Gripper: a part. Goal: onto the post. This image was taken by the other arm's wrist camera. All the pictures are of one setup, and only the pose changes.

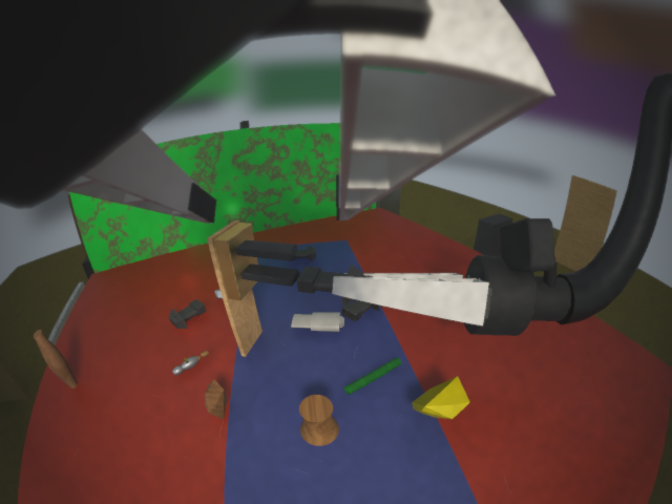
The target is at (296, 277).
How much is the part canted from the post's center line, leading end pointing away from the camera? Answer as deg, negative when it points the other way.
0
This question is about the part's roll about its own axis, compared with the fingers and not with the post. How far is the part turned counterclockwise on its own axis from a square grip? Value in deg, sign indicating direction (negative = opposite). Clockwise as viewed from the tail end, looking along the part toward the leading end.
+27
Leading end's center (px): (302, 278)
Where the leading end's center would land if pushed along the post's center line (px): (296, 277)

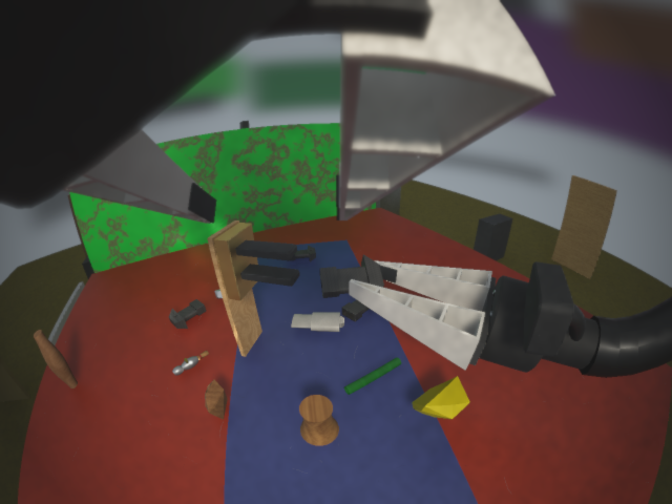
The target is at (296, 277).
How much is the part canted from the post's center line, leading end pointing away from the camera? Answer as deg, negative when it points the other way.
-18
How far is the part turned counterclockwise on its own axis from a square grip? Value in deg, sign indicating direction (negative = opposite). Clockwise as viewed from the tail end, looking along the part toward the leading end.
+31
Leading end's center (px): (321, 283)
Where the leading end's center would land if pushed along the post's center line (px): (296, 280)

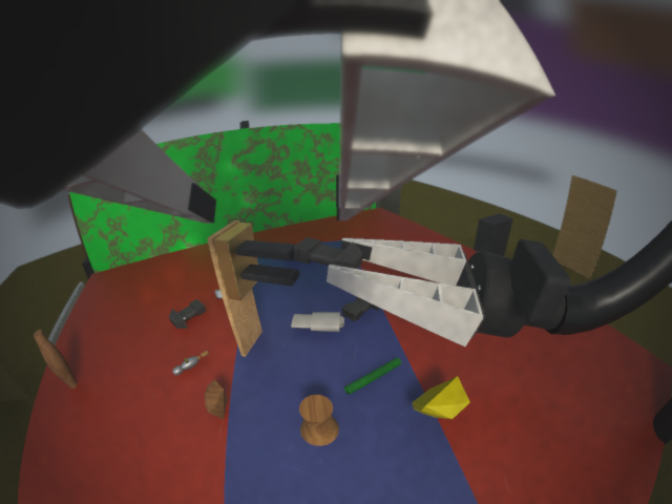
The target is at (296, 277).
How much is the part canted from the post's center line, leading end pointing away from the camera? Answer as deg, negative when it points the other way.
+5
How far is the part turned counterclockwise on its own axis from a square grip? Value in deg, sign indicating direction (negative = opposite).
-4
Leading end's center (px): (300, 248)
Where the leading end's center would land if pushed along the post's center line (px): (296, 248)
